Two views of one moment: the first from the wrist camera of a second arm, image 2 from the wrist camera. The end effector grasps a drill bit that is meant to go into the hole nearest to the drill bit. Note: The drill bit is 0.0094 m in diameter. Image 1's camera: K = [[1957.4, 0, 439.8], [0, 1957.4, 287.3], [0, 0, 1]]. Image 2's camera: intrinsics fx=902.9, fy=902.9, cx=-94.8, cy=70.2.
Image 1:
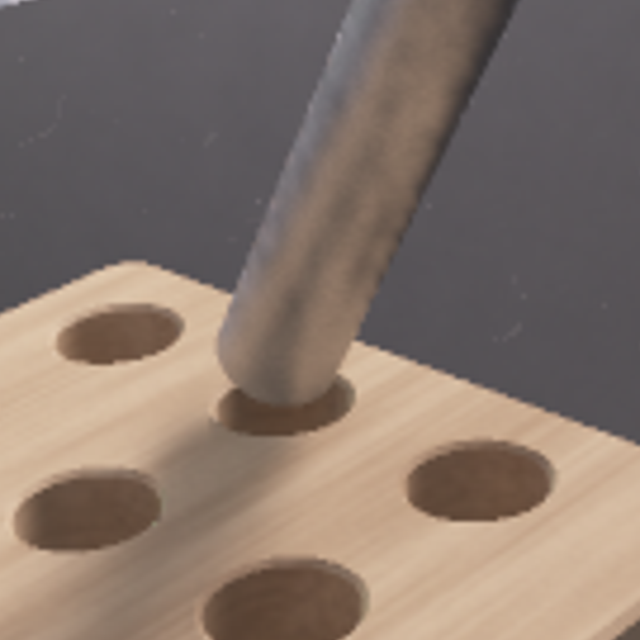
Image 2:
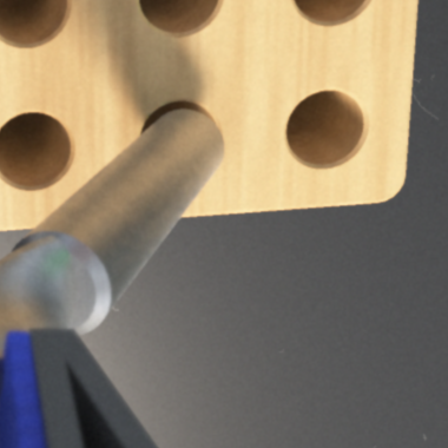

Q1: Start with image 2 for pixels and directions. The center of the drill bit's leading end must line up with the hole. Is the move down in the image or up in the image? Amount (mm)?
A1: 1 mm down
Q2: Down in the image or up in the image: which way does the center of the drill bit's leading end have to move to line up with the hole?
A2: down
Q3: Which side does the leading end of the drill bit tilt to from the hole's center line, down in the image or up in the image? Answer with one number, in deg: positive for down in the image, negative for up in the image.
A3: 1
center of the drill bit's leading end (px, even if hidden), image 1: [273, 362]
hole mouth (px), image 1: [282, 400]
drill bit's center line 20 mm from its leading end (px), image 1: [350, 189]
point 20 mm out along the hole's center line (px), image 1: [261, 156]
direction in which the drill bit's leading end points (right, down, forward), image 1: [-0.32, 0.61, 0.72]
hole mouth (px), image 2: [179, 139]
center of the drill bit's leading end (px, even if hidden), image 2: [188, 143]
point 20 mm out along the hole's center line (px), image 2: [237, 197]
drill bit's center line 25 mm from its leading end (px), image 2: [129, 205]
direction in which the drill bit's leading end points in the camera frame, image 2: [0.50, -0.19, 0.84]
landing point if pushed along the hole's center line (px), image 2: [178, 134]
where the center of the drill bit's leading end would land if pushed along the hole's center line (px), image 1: [277, 404]
